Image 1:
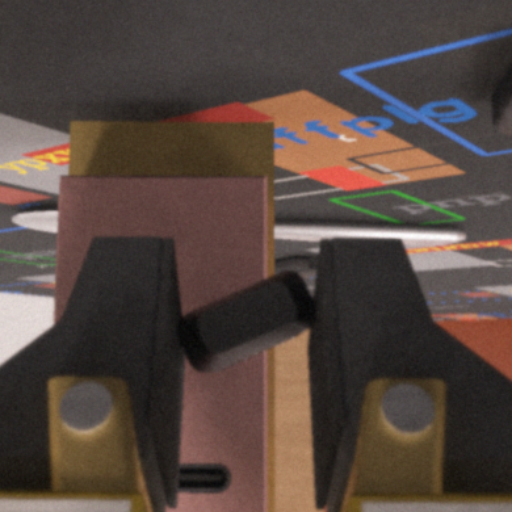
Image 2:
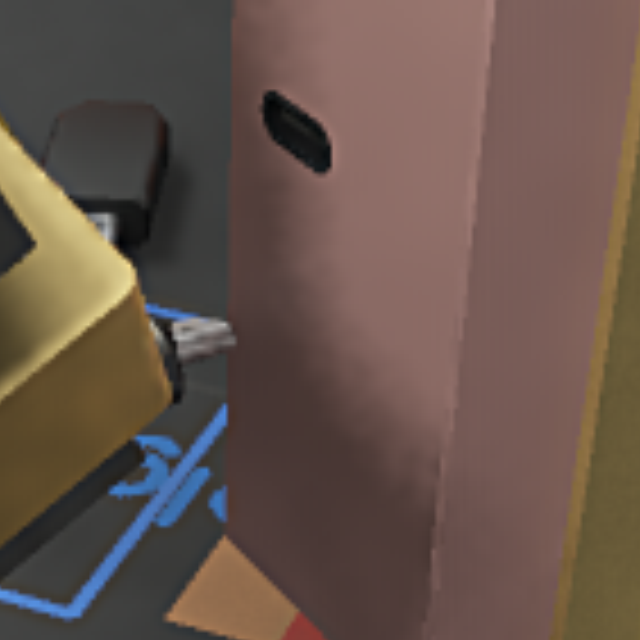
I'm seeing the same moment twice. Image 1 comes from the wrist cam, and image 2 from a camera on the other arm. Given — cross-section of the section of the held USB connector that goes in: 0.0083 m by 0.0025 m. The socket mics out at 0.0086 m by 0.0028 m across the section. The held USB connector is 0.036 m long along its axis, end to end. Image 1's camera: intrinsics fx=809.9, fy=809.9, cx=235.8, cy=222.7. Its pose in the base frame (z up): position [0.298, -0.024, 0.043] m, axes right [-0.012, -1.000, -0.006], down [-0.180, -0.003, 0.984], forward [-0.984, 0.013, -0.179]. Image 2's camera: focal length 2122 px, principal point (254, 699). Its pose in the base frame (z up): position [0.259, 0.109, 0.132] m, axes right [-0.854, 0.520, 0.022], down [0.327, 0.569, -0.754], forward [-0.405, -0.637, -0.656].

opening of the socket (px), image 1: (197, 478)
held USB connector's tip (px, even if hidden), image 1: (246, 333)
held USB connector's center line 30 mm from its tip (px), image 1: (247, 320)
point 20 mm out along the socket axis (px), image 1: (187, 499)
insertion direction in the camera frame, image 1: [0.01, 0.18, 0.98]
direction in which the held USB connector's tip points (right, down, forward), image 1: [0.01, 0.18, 0.98]
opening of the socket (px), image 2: (296, 132)
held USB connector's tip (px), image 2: (214, 333)
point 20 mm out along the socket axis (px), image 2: (64, 192)
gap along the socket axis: 2.9 mm
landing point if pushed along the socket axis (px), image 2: (243, 324)
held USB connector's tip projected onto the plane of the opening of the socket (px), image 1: (246, 334)
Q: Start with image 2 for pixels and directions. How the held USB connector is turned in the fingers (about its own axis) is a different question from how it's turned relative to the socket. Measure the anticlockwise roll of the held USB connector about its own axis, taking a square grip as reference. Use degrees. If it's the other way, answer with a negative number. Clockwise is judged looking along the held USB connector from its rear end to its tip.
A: 23.9
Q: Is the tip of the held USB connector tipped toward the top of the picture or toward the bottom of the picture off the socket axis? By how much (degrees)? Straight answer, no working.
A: 0.0°
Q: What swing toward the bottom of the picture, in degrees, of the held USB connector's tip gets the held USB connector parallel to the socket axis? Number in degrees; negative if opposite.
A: 0.0
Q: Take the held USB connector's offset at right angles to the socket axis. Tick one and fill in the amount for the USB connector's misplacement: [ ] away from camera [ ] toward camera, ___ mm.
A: Away from camera, 17.2 mm
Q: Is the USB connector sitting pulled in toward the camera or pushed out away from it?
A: Pushed out away from the camera, 17.2 mm.
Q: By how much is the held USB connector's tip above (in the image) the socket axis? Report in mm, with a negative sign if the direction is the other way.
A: -13.5
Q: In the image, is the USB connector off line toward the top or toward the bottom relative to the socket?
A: Toward the bottom
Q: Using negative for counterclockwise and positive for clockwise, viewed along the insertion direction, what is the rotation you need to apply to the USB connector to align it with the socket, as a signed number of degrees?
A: +23.9°
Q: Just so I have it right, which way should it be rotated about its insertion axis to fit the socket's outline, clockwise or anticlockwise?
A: Clockwise
